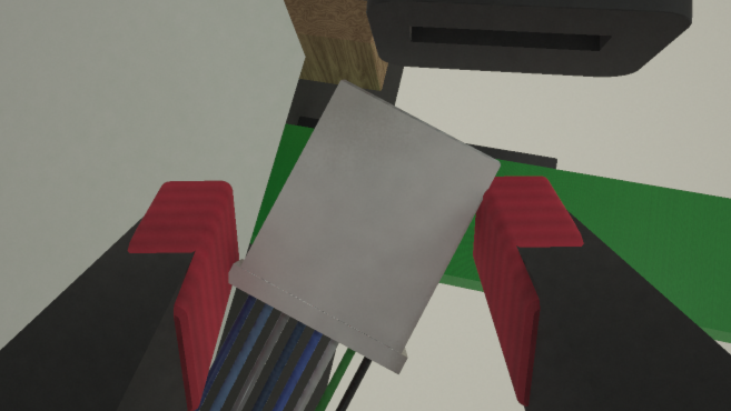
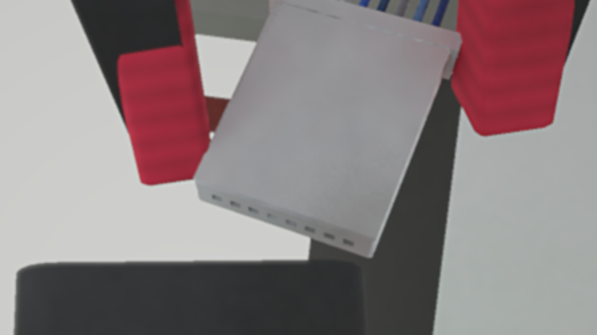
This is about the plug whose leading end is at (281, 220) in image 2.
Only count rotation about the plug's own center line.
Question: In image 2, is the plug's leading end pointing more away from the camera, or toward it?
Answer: Toward

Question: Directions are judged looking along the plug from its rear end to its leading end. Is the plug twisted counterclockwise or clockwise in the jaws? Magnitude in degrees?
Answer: Counterclockwise, 1°

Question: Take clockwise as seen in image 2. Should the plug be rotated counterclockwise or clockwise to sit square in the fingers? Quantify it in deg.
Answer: Counterclockwise, 1°
